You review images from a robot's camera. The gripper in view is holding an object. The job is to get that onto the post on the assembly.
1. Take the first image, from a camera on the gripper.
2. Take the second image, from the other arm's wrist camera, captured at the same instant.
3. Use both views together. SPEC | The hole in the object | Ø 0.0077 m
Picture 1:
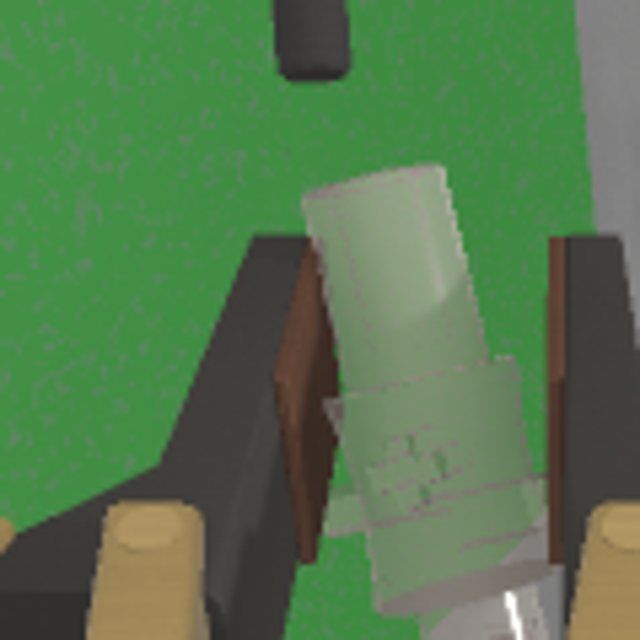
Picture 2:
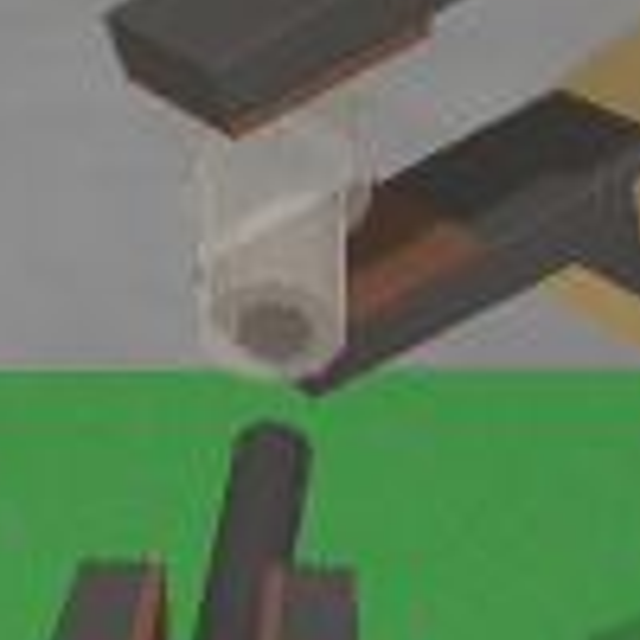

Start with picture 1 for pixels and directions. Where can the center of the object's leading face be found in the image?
(371, 181)

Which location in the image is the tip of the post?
(315, 76)

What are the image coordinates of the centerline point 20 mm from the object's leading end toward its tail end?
(422, 386)

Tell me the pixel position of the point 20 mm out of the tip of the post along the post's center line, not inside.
(331, 284)

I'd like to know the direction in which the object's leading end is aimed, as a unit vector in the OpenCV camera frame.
[-0.24, -0.97, -0.03]

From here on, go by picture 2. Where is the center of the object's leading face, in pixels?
(272, 334)

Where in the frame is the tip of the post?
(274, 445)

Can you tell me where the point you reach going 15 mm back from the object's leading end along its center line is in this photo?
(274, 220)

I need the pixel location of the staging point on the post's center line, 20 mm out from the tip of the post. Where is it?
(301, 308)

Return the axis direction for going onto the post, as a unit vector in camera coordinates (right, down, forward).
[-0.11, 0.78, -0.62]

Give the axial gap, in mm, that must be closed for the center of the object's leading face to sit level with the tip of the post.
10.5 mm

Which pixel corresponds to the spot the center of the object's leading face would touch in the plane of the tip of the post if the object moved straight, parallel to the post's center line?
(257, 408)

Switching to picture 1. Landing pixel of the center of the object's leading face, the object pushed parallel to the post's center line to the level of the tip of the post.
(363, 72)

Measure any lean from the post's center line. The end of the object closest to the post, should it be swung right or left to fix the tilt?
It should be swung right.

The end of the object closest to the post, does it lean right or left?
It leans left.

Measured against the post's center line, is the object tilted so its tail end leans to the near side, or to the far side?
far side

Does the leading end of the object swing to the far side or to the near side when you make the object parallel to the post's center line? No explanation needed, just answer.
far side

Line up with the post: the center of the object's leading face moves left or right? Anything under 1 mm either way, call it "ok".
left

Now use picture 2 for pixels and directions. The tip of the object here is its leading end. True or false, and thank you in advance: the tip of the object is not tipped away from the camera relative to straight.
False

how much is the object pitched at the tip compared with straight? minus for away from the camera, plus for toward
-6°
